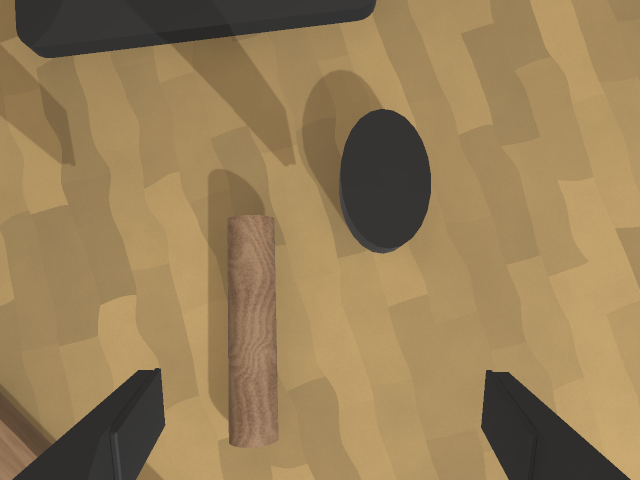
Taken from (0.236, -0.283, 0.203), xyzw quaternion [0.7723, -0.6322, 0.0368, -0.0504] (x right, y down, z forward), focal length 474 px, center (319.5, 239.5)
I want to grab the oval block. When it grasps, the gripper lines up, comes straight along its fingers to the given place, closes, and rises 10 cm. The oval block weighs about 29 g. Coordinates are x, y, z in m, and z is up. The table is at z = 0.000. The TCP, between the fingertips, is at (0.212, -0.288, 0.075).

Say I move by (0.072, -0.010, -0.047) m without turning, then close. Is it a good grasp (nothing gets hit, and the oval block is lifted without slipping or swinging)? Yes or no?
No

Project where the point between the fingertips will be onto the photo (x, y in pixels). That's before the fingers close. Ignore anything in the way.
(386, 184)
